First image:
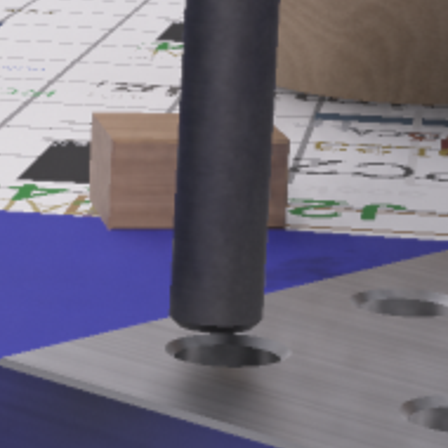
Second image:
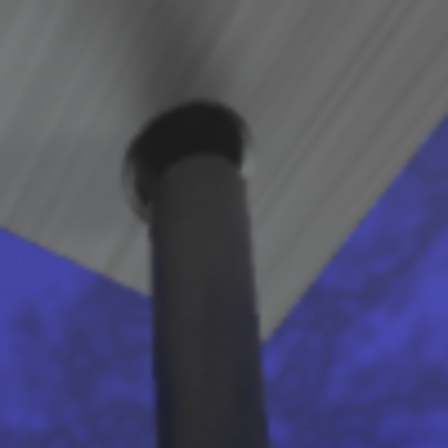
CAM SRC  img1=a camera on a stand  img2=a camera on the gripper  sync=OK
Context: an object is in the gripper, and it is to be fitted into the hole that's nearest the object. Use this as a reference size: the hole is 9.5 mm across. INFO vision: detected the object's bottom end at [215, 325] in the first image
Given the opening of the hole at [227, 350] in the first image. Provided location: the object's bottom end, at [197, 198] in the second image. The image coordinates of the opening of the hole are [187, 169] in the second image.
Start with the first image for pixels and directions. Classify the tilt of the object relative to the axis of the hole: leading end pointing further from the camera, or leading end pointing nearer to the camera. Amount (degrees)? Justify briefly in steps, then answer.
If it were straight, the object would be seen about 75° from end-on
It's seen about 78° from end-on
Its tail end leans 78 - 75 = 3° further from the camera, so its leading end points nearer to the camera
Answer: nearer, 3°
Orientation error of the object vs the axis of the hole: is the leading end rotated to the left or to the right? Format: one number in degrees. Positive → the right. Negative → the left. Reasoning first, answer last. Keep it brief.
Leading end at [215, 325]
20 mm back along its center line: [227, 97]
If it were straight, that would be at [224, 99]
The difference has a component of 2.4 px to the right
At about 11.61 px/mm, that's 2.4 / 11.61 = 0.2 mm
Its tail end leans asin(0.2 / 20) = 1° that way, so its leading end points to the left
Answer: -1
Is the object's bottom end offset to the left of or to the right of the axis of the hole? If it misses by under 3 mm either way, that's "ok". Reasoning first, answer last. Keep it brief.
Leading end at [215, 325], hole at [227, 350]
Gap along the axis ≈ 2.3 mm
Pushed straight in, it lands at [214, 351]
Its miss has a component of 13.5 px to the left
Scale that way ≈ 11.46 px/mm
Offset = 13.5 / 11.46 = 1.2 mm
Answer: ok
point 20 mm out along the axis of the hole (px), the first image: [237, 124]
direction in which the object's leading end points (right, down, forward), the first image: [-0.06, 1.00, 0.08]
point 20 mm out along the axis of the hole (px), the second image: [209, 330]
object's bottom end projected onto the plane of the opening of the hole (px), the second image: [194, 181]
